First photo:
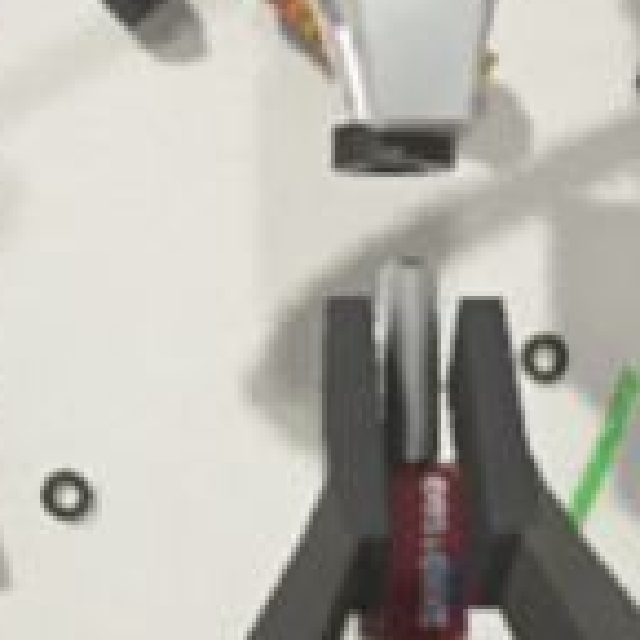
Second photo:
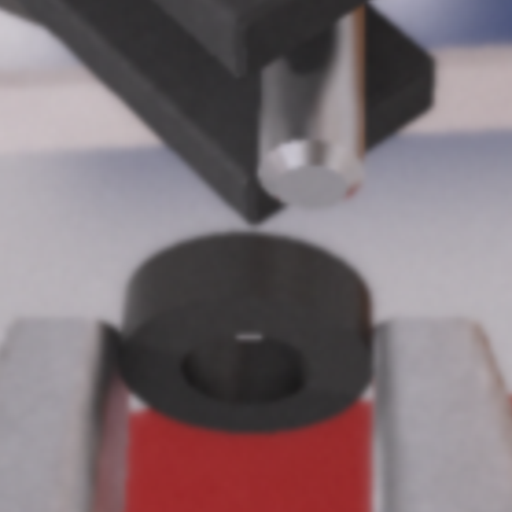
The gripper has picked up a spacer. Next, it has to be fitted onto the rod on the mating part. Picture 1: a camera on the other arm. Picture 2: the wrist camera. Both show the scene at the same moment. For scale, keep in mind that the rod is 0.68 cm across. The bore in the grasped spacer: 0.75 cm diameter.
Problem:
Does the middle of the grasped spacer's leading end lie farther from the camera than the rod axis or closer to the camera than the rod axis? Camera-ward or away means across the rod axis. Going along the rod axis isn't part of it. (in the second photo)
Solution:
Closer
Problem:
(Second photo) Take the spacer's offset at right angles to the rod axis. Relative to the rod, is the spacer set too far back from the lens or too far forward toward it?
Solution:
Too far forward toward the lens, 2 mm.
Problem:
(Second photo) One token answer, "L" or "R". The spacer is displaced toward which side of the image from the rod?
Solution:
L
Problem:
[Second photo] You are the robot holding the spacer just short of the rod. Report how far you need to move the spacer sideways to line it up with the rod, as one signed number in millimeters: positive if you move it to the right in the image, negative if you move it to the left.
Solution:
+4 mm
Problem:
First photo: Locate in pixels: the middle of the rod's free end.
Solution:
(411,259)
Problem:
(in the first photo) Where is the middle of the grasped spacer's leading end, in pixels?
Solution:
(394,169)
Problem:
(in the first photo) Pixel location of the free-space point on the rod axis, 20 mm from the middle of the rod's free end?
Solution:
(408,93)
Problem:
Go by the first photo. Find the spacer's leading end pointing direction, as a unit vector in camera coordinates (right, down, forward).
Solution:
[0.01, 1.00, -0.08]
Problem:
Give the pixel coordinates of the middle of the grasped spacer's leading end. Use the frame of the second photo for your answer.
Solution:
(248,302)
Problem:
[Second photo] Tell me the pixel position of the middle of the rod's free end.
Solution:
(311,187)
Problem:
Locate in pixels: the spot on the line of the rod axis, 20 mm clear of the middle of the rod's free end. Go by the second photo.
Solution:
(307,463)
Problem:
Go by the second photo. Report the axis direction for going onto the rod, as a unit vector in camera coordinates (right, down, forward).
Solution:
[0.00, -0.84, 0.54]
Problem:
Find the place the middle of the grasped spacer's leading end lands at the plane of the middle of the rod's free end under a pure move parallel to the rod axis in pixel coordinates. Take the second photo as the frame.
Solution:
(253,165)
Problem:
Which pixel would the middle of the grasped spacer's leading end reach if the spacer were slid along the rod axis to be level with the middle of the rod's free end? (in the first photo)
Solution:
(395,258)
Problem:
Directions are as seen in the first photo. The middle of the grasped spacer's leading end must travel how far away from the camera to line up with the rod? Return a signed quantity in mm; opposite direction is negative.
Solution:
4
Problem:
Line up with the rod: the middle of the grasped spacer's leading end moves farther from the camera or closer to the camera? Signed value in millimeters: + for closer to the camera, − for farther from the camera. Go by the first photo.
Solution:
-4
